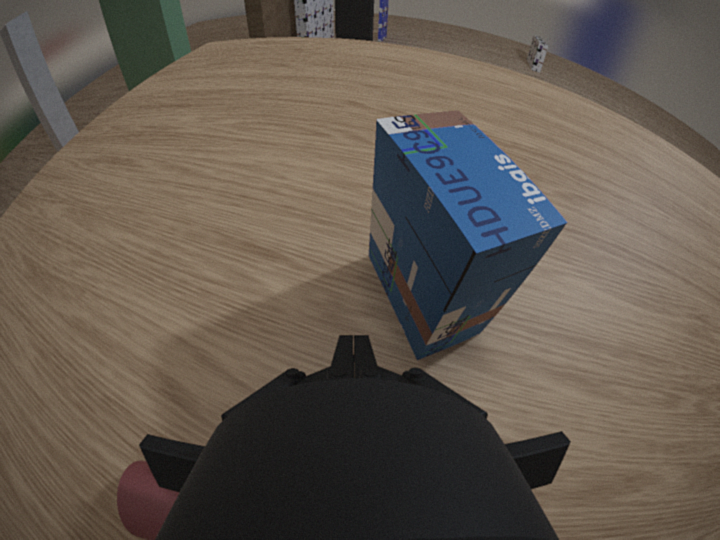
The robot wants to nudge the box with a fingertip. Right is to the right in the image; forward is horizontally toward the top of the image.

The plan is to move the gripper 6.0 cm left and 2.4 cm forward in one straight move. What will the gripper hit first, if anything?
Nothing

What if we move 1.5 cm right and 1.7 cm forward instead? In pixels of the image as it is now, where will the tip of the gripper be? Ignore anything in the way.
(385, 319)

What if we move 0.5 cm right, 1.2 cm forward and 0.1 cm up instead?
(365, 328)

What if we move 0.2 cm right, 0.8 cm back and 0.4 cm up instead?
(357, 368)
